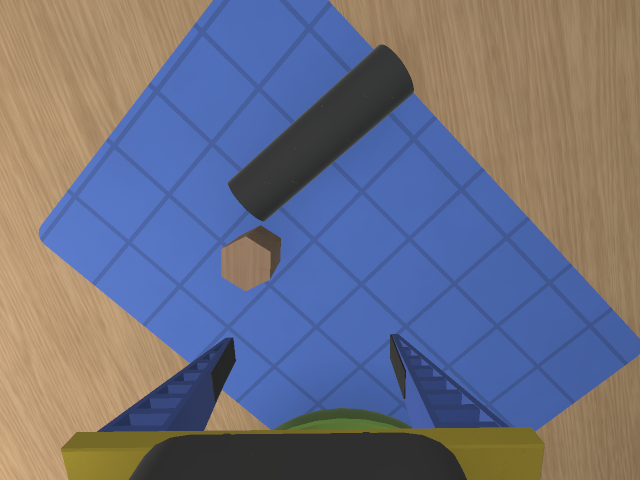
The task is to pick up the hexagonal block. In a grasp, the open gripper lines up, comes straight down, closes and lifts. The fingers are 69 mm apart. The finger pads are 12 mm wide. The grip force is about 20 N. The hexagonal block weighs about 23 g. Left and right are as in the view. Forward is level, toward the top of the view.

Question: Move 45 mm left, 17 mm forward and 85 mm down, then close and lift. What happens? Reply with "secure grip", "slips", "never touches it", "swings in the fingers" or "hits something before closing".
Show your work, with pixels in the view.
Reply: Open fingertips: (205, 259) and (303, 257)
Their height above the table: 23 mm
Way in: clear.
The fingers overlap it by 21 mm from their tips.
Width at the pads: 32 mm
Once gripped, the pads press on it about 5° from head-on.
Weight: about 23 g
Center of mass: (253, 255), 2 mm horizontally from the middle of where it's gripped
The pads can hold that.
Answer: secure grip

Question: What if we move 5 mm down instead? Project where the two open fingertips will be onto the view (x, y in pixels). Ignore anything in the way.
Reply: (237, 343) and (387, 340)

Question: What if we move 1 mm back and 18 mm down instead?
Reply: (245, 331) and (382, 328)

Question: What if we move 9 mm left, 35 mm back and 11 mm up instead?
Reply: (212, 435) and (370, 433)

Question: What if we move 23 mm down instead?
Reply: (247, 323) and (381, 320)
